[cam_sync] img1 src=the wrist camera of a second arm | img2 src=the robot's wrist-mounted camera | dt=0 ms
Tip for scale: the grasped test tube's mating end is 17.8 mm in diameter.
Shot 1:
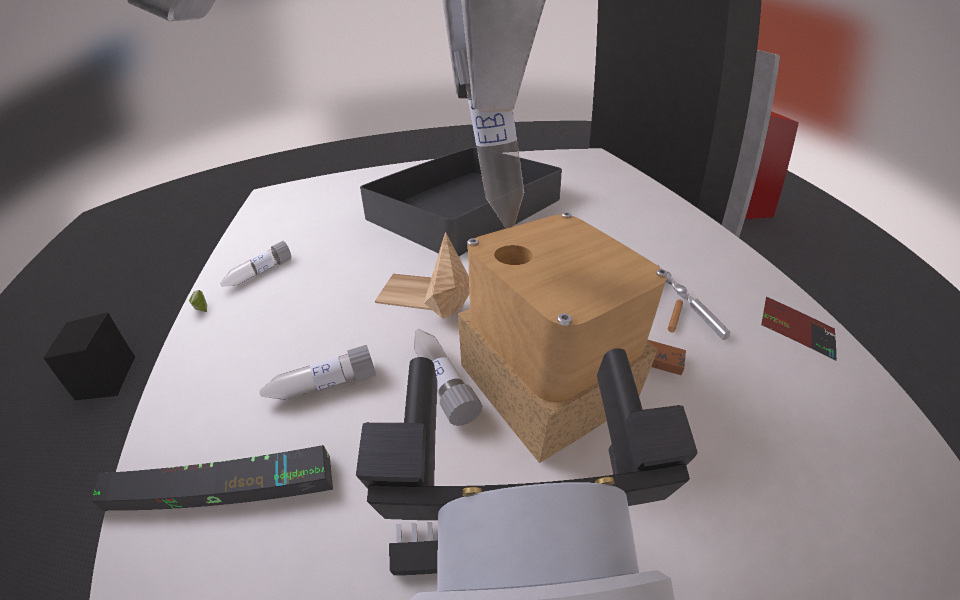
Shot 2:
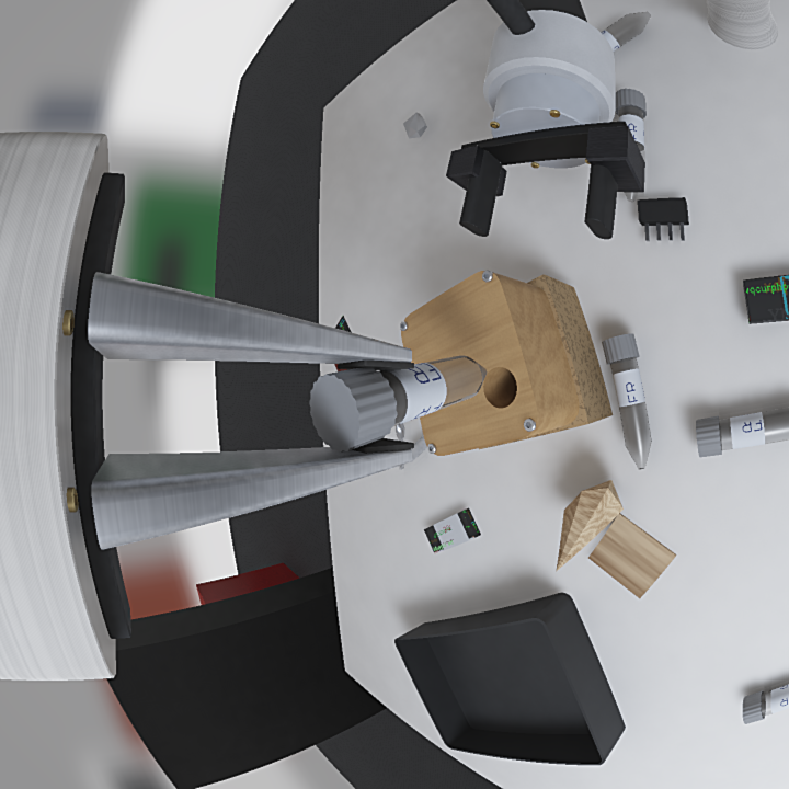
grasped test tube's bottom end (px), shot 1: (509, 226)
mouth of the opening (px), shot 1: (513, 254)
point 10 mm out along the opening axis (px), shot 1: (514, 237)
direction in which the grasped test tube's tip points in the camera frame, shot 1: [0.17, 0.83, 0.53]
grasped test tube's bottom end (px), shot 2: (482, 371)
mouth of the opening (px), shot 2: (499, 387)
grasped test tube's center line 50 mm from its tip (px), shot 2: (408, 392)
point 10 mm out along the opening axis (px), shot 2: (487, 388)
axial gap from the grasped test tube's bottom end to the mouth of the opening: 21 mm
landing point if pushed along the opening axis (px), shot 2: (508, 371)
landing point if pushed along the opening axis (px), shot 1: (508, 263)

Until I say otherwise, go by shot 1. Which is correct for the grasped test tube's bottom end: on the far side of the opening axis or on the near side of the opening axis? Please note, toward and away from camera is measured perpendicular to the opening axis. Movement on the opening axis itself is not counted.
near side

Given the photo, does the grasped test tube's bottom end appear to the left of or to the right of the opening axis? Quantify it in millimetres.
left, 2 mm
